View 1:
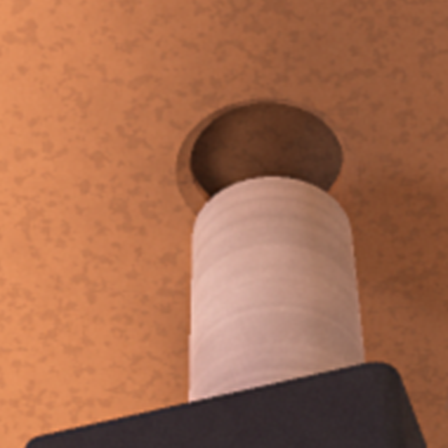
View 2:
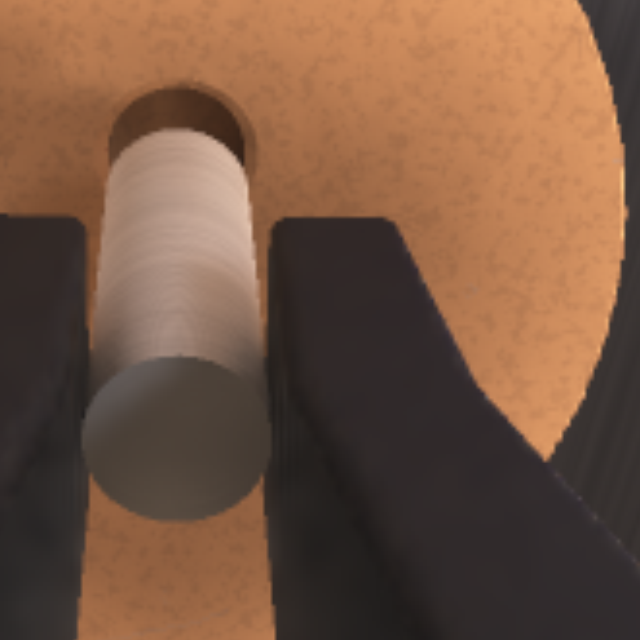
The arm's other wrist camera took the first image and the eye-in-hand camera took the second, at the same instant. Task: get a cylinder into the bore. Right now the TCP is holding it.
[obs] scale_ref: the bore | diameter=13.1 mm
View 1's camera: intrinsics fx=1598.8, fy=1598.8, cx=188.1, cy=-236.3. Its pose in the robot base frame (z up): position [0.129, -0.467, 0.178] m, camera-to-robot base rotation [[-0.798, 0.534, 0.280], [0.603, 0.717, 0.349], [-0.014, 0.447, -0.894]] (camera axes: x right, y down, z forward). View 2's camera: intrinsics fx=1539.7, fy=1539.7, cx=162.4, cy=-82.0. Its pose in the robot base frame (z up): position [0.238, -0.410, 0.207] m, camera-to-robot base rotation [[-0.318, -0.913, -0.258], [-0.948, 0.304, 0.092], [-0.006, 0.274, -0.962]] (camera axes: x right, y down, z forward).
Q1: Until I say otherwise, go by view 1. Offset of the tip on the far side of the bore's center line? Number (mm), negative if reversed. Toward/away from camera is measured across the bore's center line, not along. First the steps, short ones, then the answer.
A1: View 1: tip at (272, 238), bore at (267, 171)
View 2: tip at (176, 195), bore at (176, 155)
Let g be the gap along the axis, d the offset away from view 1's camera, and s the offset to the right in view 1
s ≈ 0.2 mm
In view 1 it looks 5.2 mm out along the axis: 0.65 g + 0.76 d = 5.2
In view 2 it looks 0.0 mm across the axis (right is positive): -0.96 d - 0.27 s = 0.0
Solving: g = 8.1 mm, d = -0.1 mm
Answer: -0.1
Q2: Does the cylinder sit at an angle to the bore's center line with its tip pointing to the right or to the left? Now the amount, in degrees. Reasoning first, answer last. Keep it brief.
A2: Tip at (272, 238)
10 mm back along its center line: (276, 334)
If it were straight, that would be at (276, 334)
The difference has a component of 0.5 px to the left
At about 13.43 px/mm, that's 0.5 / 13.43 = 0.0 mm
Its rear end leans asin(0.0 / 10) = 0° that way
Answer: 0 degrees
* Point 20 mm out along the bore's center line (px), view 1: (275, 355)
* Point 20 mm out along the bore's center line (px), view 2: (176, 257)
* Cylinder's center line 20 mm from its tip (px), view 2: (177, 309)
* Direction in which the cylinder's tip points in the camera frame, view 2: [0.01, -0.27, 0.96]
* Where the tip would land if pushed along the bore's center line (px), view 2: (176, 156)
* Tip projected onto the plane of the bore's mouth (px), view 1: (268, 170)
